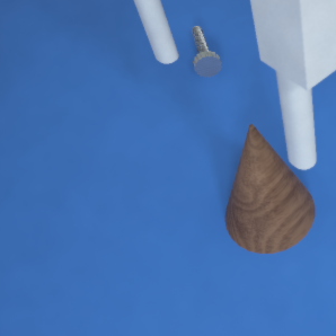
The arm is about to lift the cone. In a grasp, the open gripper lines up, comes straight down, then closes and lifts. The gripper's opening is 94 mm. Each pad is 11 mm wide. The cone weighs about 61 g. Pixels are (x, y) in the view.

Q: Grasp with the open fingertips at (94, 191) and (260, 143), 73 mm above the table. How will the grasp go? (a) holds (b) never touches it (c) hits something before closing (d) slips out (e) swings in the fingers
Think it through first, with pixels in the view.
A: Way in: a finger hits the cone at (259, 132).
Answer: c
